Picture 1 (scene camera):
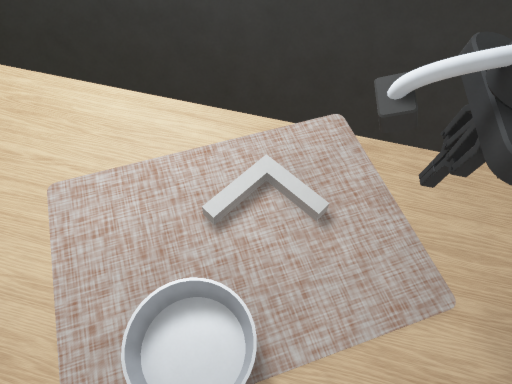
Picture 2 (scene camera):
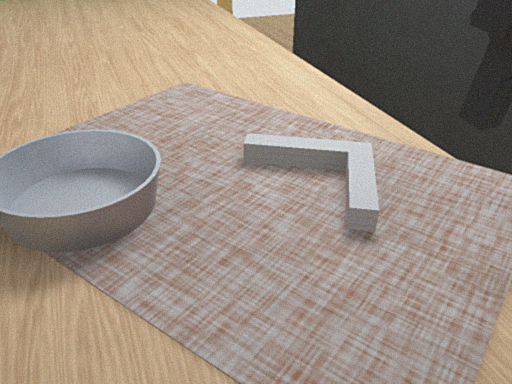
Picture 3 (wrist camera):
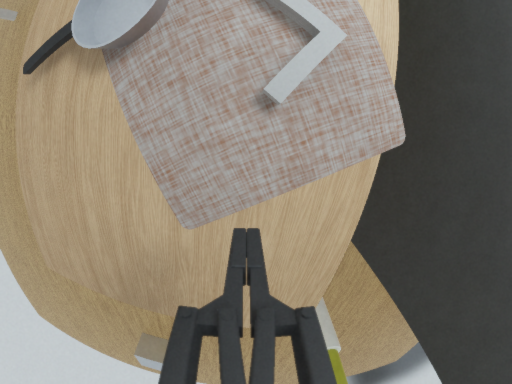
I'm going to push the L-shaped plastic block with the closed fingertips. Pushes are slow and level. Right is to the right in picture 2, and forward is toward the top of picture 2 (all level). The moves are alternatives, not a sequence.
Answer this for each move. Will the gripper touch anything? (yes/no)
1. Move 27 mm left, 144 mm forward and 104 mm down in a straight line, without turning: no
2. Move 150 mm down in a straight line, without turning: yes
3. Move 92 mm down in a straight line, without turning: no
